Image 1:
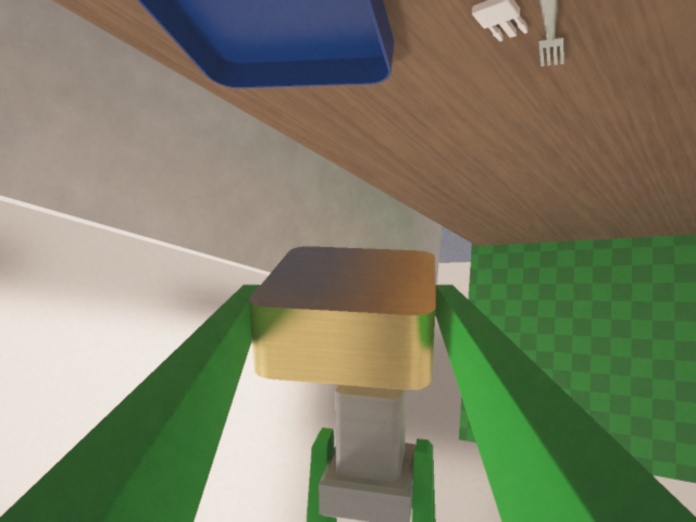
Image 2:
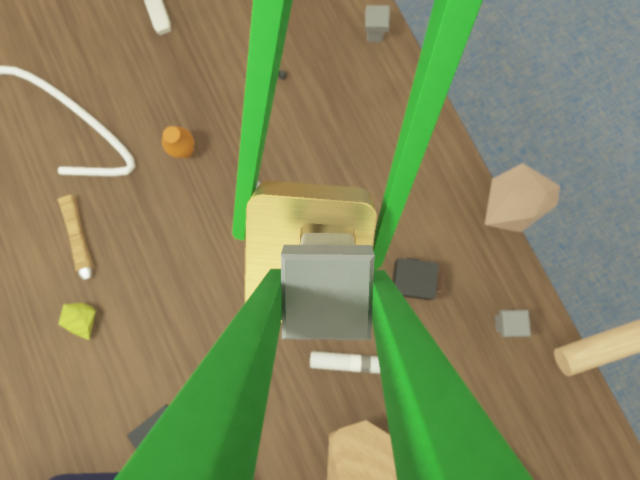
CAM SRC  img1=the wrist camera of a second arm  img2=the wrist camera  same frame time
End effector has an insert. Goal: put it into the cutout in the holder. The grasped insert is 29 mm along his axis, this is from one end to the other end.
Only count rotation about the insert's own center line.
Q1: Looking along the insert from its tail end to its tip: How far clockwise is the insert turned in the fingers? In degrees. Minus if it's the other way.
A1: 0
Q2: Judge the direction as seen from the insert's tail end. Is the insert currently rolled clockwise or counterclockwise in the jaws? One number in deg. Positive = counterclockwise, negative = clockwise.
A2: 0
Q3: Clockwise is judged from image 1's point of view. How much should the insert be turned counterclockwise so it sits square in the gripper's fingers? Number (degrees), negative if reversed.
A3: 0
